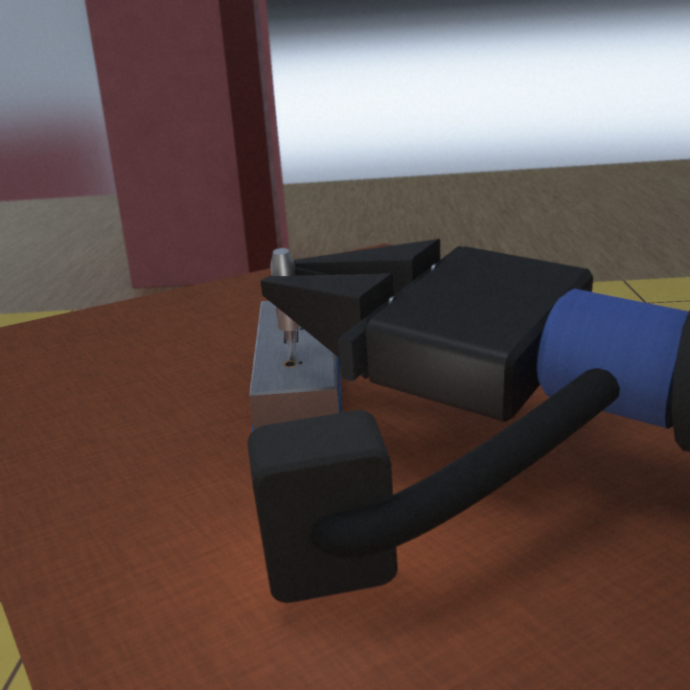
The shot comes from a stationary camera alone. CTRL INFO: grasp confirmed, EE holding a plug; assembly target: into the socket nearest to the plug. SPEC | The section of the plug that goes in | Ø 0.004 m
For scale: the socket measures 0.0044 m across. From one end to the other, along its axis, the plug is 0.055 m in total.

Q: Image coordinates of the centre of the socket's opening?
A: (289, 364)
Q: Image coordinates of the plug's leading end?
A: (292, 359)
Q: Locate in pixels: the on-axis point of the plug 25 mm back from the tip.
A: (287, 312)
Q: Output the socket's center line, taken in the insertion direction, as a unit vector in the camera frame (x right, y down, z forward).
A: [0.06, 0.87, 0.49]
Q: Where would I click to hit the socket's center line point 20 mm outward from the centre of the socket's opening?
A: (285, 326)
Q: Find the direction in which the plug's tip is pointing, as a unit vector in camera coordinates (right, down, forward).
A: [0.06, 0.87, 0.49]
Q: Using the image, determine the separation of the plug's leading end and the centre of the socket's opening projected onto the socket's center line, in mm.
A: 0.2
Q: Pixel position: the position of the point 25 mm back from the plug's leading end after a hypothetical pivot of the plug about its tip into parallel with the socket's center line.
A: (287, 312)
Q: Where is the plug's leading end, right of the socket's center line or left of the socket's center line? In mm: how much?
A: 1.6 mm right
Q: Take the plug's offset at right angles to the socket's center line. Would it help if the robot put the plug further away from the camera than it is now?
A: No
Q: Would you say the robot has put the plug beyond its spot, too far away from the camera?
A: Yes
